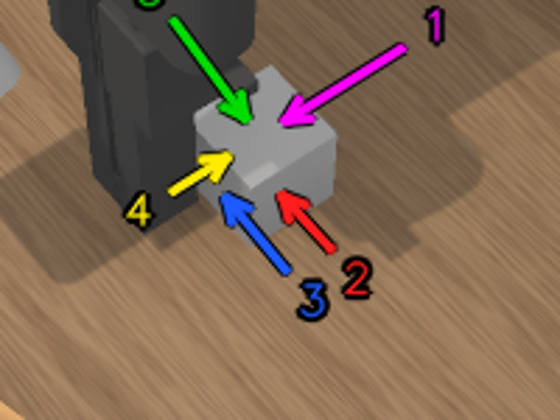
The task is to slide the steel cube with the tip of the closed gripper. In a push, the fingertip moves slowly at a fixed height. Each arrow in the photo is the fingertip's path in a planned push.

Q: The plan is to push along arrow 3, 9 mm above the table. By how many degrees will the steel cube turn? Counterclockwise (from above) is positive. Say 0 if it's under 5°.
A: -36
